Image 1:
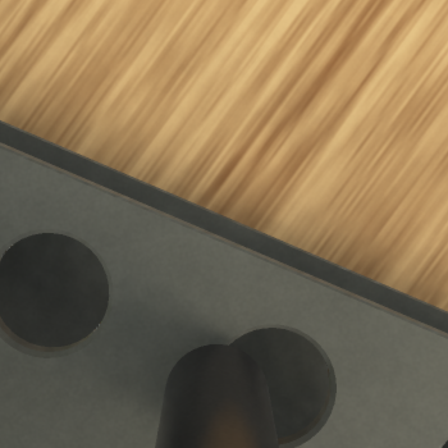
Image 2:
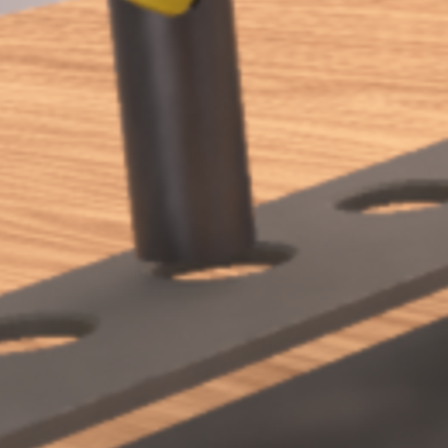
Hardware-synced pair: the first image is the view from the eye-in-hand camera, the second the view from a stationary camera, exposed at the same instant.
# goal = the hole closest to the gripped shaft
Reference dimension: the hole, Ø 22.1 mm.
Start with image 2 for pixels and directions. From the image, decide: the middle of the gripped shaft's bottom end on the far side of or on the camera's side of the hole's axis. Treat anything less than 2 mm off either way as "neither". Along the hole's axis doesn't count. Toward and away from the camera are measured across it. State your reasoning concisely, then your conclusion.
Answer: Image 2: tip at [195, 248], hole at [220, 260]
Image 1: tip at [216, 395], hole at [271, 388]
Let g be the gap along the axis, d the offset away from image 2's camera, and s the offset to the right in image 2
s ≈ -3.6 mm
In image 2 it looks 2.2 mm out along the axis: 0.98 g + 0.21 d = 2.2
In image 1 it looks -9.9 mm across the axis (right is positive): 0.99 d + 0.14 s = -9.9
Solving: g = 4.3 mm, d = -9.5 mm
=> Camera's side
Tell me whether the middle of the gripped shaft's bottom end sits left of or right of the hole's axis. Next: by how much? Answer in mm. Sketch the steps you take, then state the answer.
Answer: Tip at [195, 248], hole at [220, 260]
Gap along the axis ≈ 4.4 mm
Pushed straight in, it lands at [198, 276]
Its miss has a component of 23.4 px left
Scale that way ≈ 6.59 px/mm
Offset = 23.4 / 6.59 = 3.6 mm
=> 3.6 mm left
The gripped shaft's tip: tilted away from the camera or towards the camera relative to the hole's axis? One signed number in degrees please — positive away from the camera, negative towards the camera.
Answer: 0
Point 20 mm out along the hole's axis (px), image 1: [280, 431]
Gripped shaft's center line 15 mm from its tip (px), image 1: [216, 428]
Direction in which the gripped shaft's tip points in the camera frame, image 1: [-0.01, -0.05, 1.00]
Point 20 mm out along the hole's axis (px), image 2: [207, 133]
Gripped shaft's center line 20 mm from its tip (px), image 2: [182, 118]
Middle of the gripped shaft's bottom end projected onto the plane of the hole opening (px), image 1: [216, 386]
